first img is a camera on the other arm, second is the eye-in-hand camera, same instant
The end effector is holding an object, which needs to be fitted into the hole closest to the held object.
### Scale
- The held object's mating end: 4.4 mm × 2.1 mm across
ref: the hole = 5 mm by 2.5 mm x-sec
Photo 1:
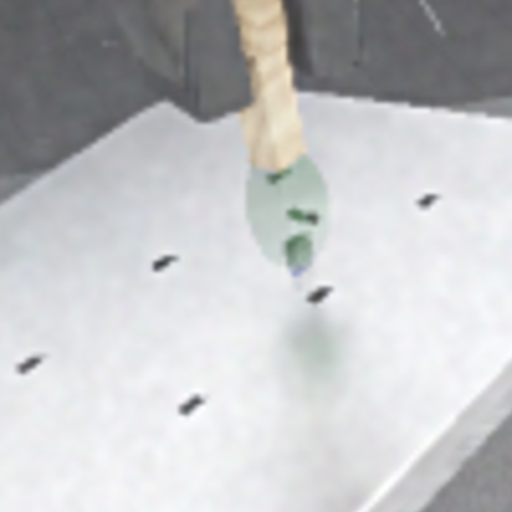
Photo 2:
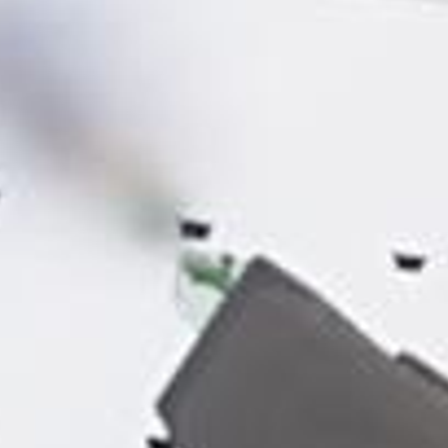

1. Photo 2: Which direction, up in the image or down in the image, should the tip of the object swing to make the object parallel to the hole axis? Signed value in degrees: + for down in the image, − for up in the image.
-1
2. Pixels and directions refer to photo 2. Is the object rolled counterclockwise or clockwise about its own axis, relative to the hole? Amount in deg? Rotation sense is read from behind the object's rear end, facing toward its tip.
Unclear from this view: somewhere between 30 degrees clockwise and 3 degrees counterclockwise. I'd look again from closer, or from another side.
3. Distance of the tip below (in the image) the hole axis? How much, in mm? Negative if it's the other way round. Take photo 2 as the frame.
3.3
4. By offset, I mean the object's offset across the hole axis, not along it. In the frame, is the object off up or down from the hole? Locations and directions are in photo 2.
down
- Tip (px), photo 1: (304, 285)
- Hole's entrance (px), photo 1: (319, 294)
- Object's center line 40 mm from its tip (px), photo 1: (253, 38)
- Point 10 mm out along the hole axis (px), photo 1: (306, 234)
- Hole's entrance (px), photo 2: (195, 230)
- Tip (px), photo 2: (183, 255)
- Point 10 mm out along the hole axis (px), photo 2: (225, 260)
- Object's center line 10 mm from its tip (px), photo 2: (214, 285)
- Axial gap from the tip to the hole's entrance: 0.2 mm
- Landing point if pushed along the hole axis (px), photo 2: (183, 254)
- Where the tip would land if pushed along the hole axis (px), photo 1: (304, 286)
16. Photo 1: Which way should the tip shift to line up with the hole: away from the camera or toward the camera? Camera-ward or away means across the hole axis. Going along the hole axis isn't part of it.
Toward
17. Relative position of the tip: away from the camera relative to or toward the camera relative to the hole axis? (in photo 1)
Away
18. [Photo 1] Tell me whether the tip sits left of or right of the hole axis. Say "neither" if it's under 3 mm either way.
neither
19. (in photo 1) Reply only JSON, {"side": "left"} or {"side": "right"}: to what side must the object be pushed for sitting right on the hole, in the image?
{"side": "right"}
